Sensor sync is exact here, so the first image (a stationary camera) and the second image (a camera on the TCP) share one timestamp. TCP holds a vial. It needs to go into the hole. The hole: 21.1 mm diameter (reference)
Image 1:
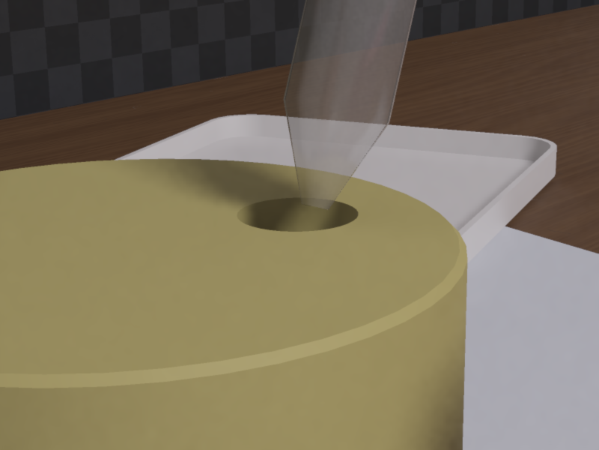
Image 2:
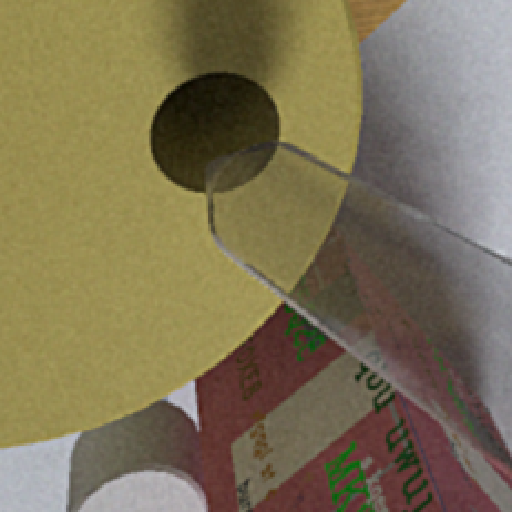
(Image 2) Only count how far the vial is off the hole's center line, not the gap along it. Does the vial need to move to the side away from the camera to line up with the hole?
No
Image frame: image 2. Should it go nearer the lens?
Yes
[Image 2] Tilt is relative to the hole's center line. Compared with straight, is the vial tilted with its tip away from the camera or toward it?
It's tilted with its tip away from the camera.
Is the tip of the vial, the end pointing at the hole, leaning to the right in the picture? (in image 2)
No
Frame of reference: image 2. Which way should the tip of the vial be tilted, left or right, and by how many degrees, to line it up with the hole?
Right, 21 degrees
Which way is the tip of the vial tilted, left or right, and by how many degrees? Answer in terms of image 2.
Left, 21 degrees
